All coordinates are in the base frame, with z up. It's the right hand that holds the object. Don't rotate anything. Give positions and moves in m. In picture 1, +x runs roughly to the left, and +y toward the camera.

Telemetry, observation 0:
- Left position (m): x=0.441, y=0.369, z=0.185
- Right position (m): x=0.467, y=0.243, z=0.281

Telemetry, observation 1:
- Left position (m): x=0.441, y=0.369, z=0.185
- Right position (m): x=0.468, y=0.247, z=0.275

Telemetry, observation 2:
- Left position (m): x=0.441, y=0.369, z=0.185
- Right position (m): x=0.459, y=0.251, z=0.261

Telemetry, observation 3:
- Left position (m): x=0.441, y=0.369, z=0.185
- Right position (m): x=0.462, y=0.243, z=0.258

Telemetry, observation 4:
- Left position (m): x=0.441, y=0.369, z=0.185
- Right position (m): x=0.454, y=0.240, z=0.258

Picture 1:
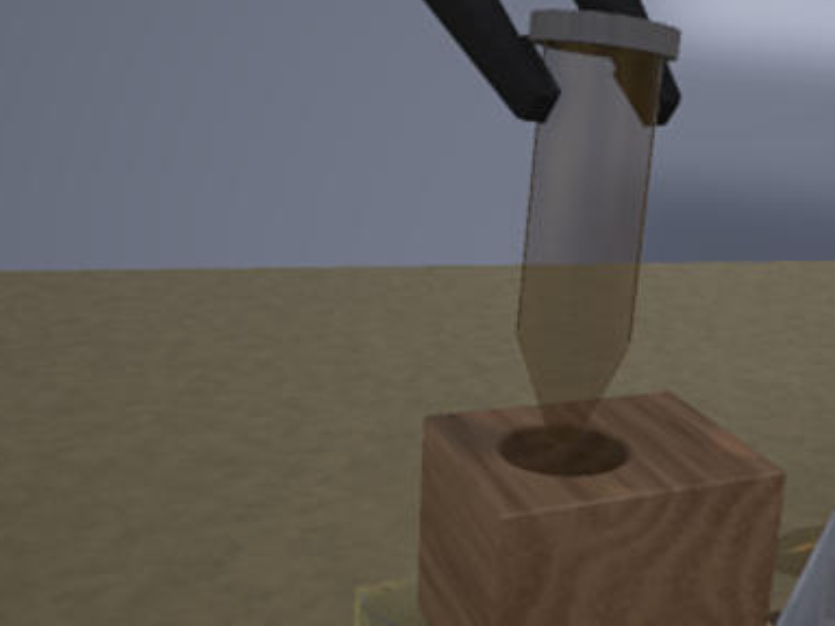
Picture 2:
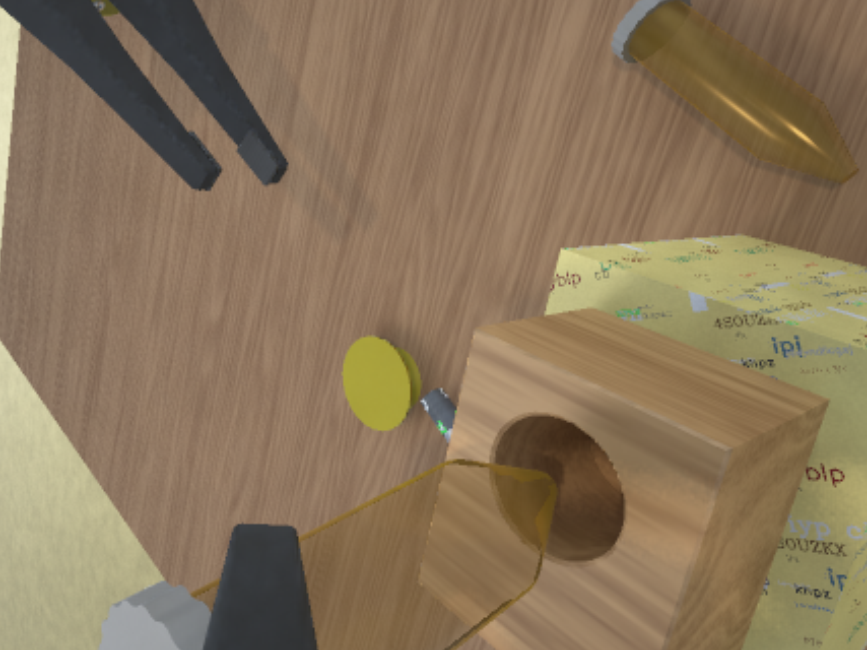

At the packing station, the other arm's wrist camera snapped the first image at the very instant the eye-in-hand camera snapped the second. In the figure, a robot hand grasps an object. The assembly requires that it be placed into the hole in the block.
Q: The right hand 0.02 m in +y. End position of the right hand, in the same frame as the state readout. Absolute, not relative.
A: x=0.454, y=0.260, z=0.258
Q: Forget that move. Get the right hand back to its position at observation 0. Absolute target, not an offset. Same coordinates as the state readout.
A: x=0.467, y=0.243, z=0.281
